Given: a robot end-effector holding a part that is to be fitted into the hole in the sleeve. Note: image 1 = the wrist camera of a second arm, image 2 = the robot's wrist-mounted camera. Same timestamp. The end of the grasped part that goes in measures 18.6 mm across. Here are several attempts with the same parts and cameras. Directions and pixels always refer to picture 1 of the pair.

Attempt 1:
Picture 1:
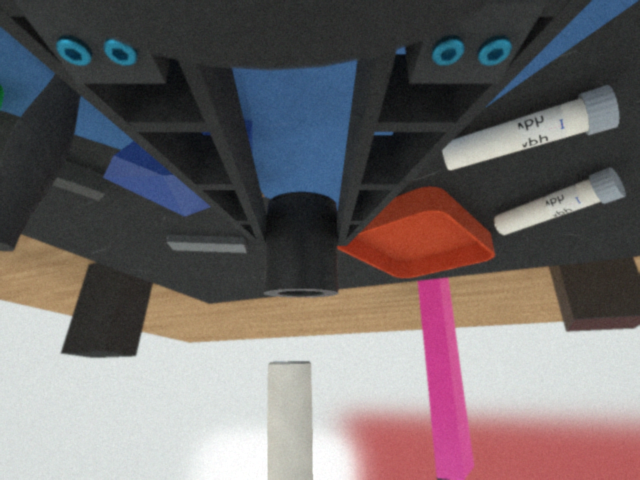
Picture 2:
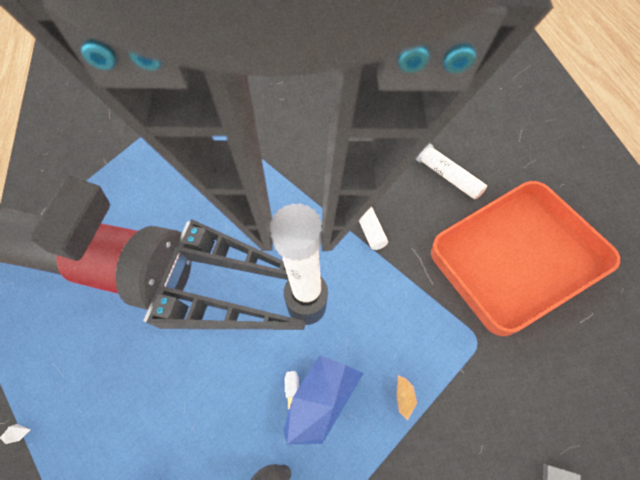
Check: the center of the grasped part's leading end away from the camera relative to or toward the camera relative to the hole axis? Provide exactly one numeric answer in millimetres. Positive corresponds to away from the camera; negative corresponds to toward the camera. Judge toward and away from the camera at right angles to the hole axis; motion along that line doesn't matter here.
2.6
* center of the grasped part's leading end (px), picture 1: [289, 361]
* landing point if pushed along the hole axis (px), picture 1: [290, 294]
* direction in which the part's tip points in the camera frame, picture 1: [-0.02, -0.95, 0.32]

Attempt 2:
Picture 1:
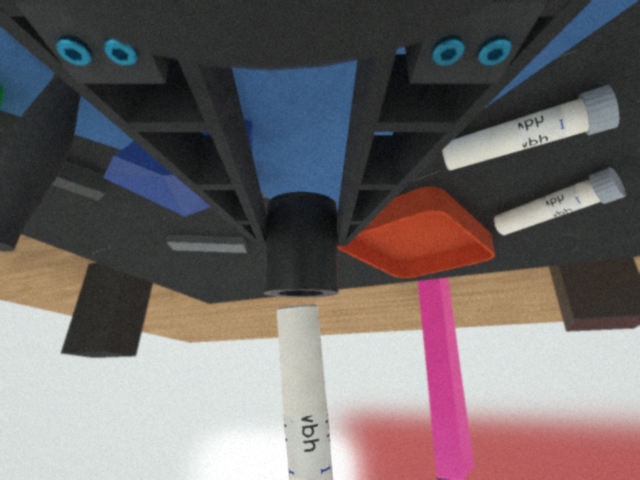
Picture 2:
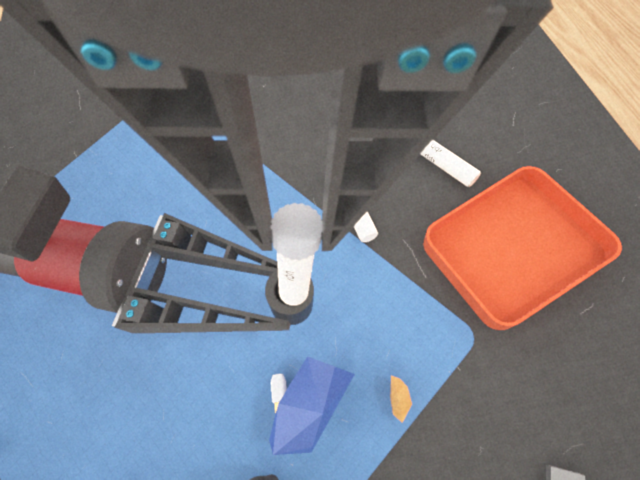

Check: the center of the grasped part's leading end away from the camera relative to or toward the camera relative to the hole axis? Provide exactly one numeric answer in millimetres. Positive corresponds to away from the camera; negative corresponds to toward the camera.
3.7
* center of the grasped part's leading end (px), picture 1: [297, 306]
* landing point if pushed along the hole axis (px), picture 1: [297, 294]
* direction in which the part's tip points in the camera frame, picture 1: [-0.09, -0.97, 0.25]

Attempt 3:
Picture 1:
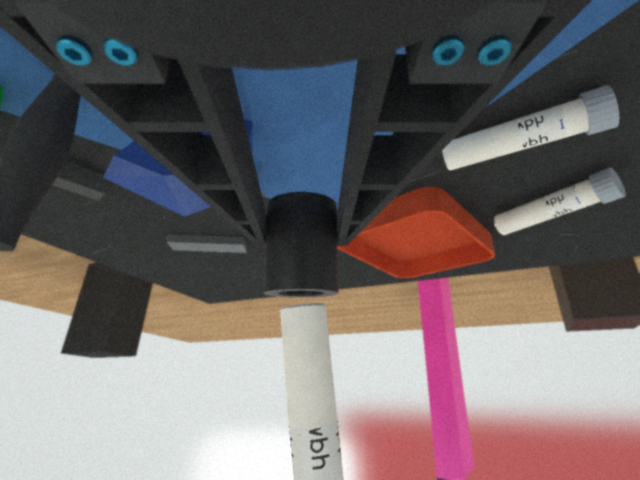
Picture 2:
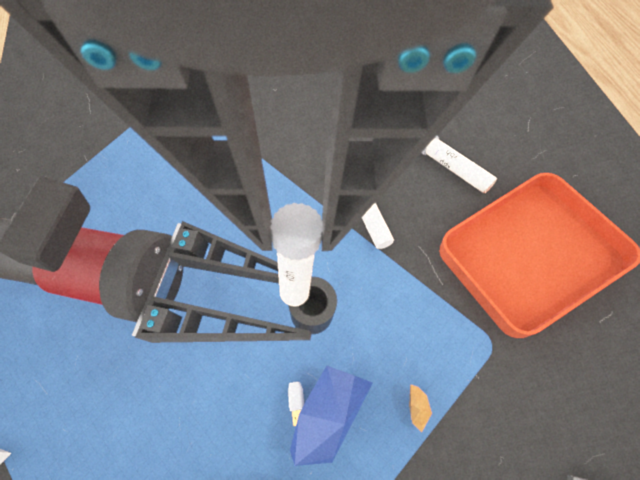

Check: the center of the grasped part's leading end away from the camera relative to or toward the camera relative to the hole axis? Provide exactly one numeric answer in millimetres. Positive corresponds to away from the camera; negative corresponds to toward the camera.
-12.4
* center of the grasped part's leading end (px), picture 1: [302, 305]
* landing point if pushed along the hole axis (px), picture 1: [302, 290]
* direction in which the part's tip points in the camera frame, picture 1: [-0.10, -0.96, 0.25]

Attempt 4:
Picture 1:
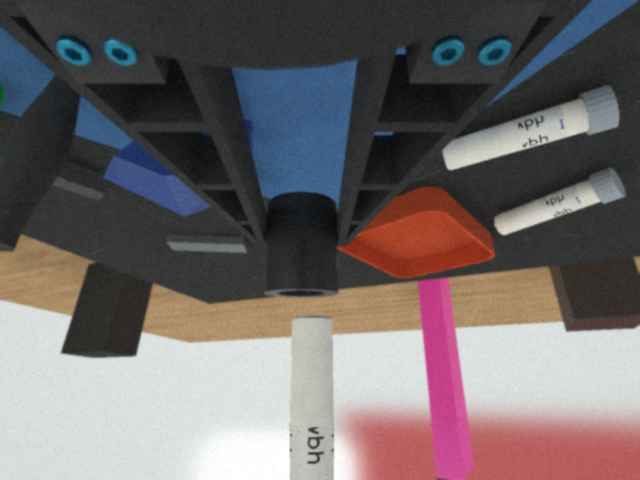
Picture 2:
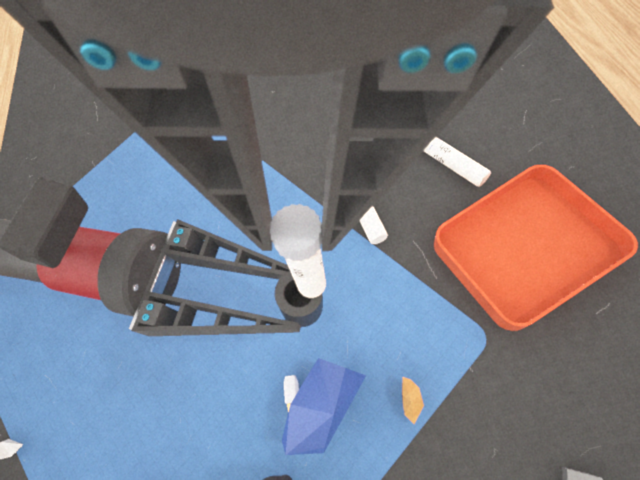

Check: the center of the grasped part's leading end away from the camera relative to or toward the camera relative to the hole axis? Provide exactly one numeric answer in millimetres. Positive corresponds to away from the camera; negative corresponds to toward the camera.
8.5
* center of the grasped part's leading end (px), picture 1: [312, 317]
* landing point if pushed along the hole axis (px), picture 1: [312, 295]
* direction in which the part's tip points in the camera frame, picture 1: [0.00, -0.95, 0.32]

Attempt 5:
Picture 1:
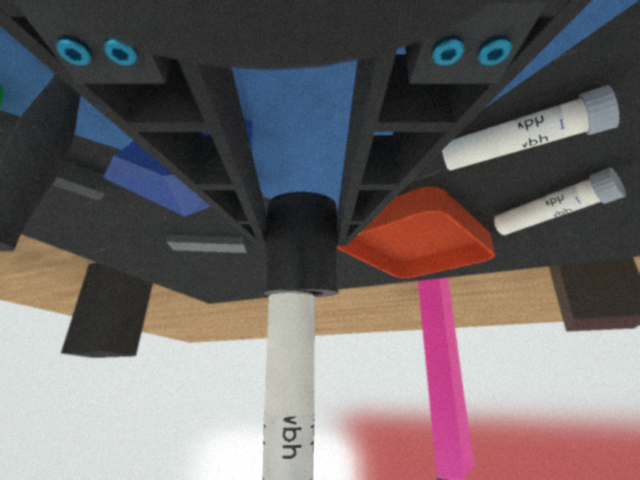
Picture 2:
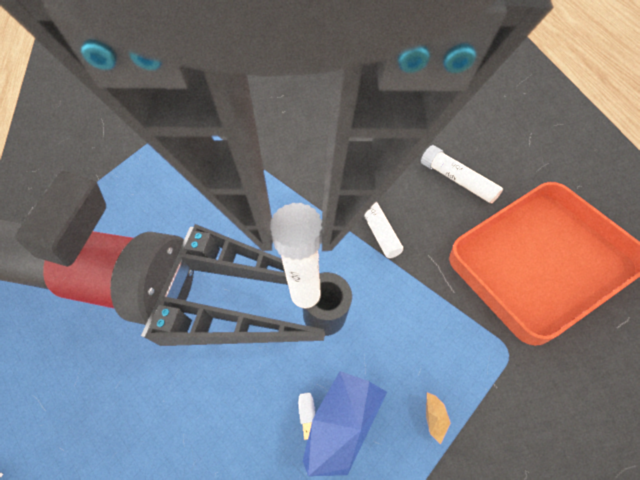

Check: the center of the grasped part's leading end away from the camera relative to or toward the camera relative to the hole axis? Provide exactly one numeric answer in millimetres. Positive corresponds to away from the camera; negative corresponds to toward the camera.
-13.7
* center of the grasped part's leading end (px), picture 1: [292, 294]
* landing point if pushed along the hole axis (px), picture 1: [292, 289]
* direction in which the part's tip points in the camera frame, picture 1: [0.01, -0.95, 0.32]

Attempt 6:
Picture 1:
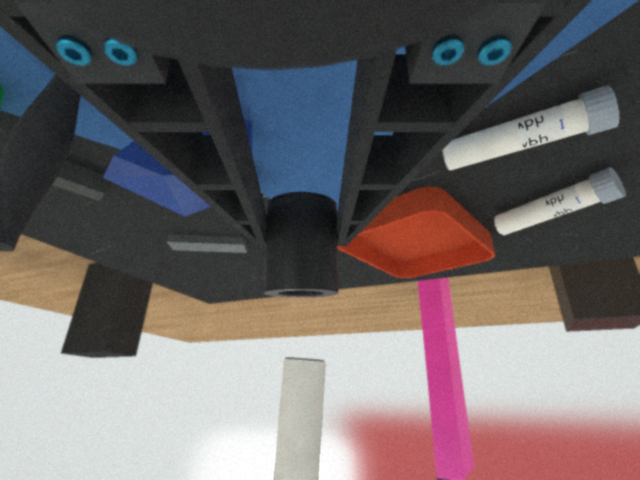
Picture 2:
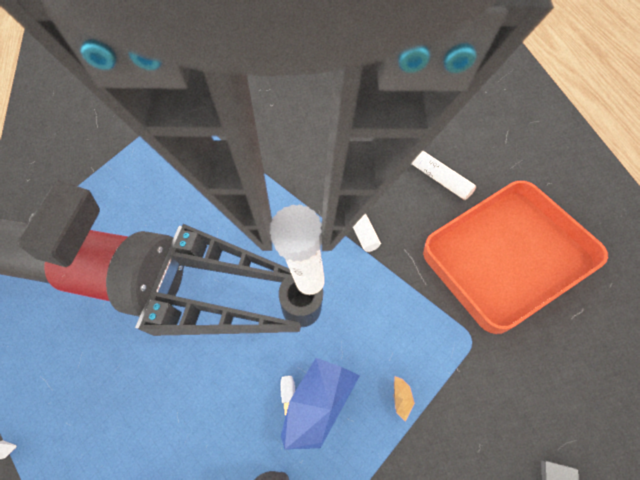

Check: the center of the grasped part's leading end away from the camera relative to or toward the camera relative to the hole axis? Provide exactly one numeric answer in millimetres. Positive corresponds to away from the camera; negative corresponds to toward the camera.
6.3
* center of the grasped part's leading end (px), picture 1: [305, 358]
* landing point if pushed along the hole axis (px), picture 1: [305, 295]
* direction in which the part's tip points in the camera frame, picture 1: [0.07, -0.94, 0.34]
